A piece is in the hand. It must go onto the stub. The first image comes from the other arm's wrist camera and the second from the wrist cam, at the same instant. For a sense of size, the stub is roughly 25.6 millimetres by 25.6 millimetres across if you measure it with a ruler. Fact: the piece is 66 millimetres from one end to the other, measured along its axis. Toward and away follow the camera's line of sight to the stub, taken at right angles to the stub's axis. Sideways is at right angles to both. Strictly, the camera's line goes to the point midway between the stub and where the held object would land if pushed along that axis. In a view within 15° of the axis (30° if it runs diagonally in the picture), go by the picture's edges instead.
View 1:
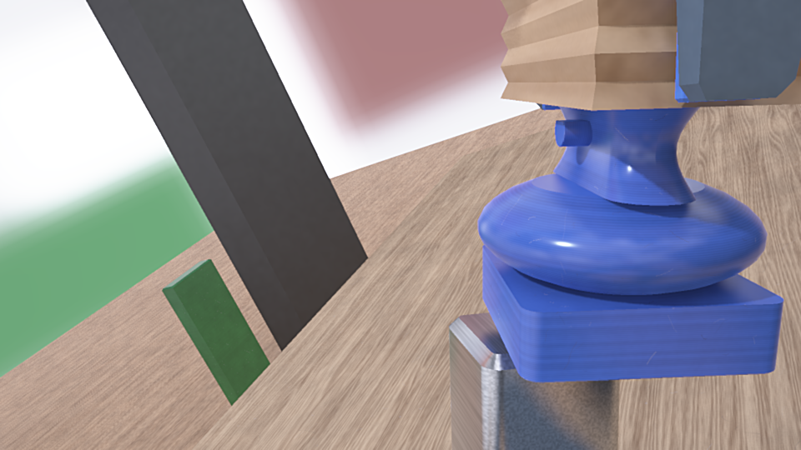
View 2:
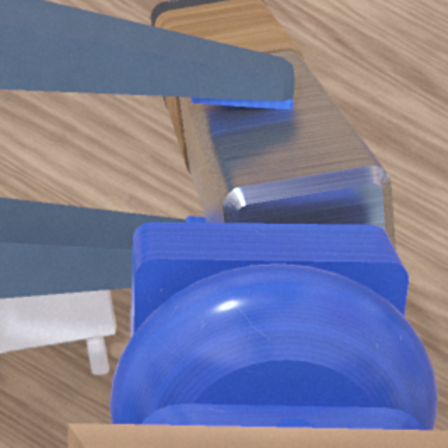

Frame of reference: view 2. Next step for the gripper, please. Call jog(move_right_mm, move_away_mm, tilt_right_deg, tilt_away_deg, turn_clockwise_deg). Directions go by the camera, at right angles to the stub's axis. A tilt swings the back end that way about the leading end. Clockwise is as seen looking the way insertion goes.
jog(13.0, -6.6, 3, 1, -10)

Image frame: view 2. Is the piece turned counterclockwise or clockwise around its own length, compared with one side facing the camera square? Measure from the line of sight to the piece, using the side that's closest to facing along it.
clockwise

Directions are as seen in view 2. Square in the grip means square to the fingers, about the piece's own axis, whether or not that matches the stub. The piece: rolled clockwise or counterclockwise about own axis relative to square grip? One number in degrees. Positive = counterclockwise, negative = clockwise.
0
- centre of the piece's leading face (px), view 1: (606, 327)
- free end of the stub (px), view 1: (528, 327)
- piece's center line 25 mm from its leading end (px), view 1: (614, 184)
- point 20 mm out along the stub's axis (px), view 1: (528, 222)
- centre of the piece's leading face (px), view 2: (253, 331)
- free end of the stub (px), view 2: (315, 256)
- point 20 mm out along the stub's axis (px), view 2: (353, 333)
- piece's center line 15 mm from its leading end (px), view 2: (268, 394)
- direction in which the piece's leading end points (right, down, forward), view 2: [0.03, -0.35, 0.94]
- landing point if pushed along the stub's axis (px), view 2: (249, 321)
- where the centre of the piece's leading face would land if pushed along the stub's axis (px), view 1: (605, 342)
